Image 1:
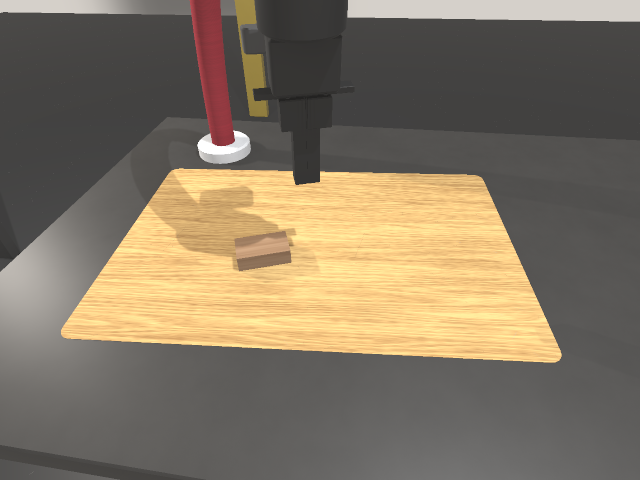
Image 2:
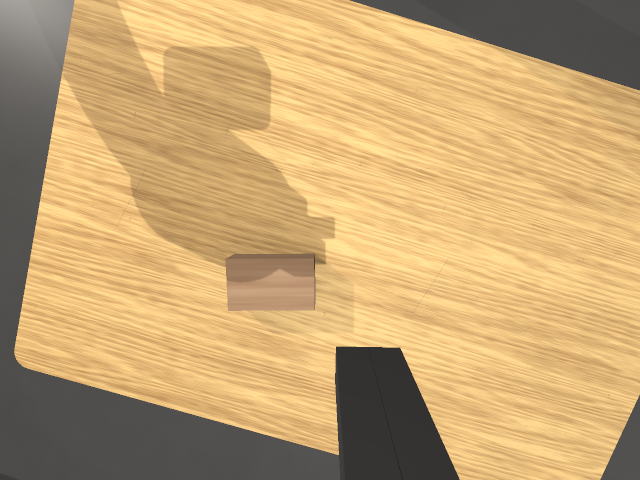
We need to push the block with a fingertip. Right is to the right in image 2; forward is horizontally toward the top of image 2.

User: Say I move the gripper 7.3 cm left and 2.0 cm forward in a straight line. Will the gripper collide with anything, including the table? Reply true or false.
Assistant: false
